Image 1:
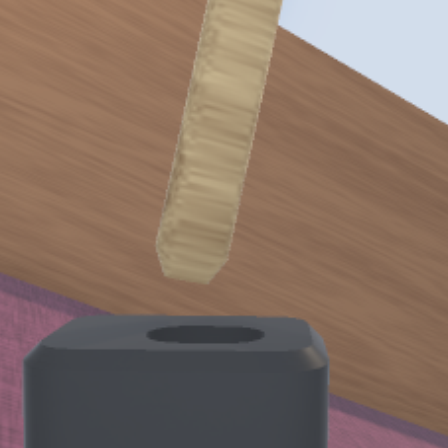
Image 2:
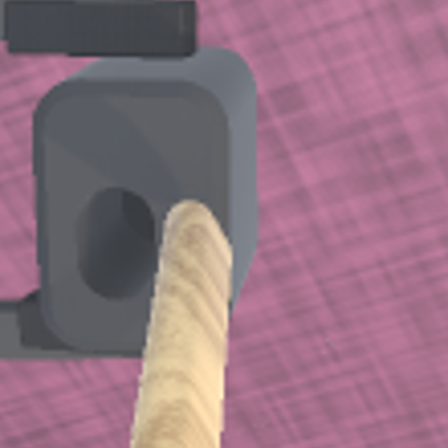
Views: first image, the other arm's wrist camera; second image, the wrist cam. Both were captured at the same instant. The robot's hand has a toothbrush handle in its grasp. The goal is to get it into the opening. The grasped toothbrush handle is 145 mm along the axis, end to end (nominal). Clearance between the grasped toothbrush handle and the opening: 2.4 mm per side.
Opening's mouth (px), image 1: (205, 334)
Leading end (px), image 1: (186, 279)
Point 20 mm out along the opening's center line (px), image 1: (206, 182)
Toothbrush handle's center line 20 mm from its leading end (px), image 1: (214, 147)
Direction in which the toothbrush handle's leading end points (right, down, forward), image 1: [-0.21, 0.98, 0.00]
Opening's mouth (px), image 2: (116, 244)
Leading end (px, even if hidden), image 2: (200, 226)
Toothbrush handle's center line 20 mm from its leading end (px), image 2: (193, 295)
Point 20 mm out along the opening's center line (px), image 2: (86, 282)
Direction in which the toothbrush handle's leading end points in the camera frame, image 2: [0.00, -0.45, 0.89]
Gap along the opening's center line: 5.5 mm
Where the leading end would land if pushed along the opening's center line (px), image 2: (205, 216)
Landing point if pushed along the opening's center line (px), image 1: (186, 316)
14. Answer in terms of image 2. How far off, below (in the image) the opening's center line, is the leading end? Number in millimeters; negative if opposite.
-4.1
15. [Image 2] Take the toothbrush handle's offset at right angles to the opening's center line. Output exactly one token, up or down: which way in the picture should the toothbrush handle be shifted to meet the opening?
down
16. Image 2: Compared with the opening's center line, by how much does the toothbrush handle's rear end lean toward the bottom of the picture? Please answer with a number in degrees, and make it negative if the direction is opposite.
+11
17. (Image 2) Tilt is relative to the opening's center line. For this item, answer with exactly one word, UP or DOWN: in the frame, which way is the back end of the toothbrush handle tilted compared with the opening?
DOWN
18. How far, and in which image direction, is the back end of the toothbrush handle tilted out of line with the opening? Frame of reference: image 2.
5° to the right
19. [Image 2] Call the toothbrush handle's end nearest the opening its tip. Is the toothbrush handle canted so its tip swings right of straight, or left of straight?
Left
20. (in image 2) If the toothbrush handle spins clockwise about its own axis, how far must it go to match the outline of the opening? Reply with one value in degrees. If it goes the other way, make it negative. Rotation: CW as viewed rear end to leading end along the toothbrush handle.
+26
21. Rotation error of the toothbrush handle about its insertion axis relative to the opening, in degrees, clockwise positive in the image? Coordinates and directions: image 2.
-26
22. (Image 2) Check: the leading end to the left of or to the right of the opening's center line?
Right
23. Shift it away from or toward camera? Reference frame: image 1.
Toward
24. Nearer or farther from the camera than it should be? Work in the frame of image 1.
farther
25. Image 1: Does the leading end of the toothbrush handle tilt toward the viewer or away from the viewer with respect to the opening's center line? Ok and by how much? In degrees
3° toward
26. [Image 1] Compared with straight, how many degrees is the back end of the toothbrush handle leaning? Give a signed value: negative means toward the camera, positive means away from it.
+3°
